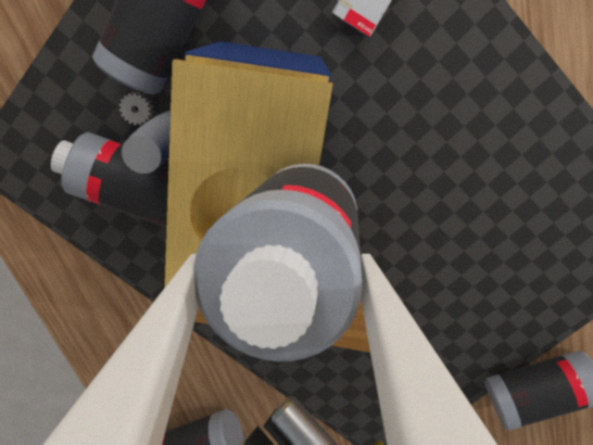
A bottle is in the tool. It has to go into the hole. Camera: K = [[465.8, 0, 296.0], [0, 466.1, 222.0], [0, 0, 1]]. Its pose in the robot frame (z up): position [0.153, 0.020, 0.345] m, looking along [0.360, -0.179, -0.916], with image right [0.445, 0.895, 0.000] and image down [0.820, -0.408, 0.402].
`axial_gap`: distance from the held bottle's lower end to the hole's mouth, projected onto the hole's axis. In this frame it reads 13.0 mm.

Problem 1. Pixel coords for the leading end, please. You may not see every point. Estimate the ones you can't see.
(305, 214)
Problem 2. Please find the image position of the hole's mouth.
(240, 215)
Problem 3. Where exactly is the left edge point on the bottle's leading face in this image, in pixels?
(260, 207)
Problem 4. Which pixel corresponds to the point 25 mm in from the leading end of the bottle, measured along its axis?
(299, 228)
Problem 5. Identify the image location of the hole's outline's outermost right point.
(289, 222)
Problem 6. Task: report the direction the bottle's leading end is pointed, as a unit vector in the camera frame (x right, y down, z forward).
[0.11, -0.23, 0.97]
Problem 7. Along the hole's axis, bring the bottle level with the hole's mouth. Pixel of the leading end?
(305, 204)
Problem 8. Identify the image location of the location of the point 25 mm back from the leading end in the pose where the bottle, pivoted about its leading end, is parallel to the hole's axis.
(307, 239)
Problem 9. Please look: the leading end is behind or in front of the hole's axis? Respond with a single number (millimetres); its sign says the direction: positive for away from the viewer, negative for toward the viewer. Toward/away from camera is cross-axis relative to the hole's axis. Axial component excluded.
-10.2
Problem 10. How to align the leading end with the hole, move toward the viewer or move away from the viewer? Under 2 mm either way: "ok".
away
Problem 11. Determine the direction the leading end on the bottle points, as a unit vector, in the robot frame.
[0.21, 0.02, -0.98]
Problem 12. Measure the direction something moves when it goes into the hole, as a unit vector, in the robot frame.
[0.00, 0.00, -1.00]
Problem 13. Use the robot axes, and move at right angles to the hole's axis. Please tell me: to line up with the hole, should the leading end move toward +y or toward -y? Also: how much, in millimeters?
30.6 mm -y
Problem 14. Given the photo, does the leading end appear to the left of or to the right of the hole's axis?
right
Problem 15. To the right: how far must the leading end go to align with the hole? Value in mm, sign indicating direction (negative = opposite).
-30.1
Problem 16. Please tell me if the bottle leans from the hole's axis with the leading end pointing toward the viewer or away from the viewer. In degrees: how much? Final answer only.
9° away
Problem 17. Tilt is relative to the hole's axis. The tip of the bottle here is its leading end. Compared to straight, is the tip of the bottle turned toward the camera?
No
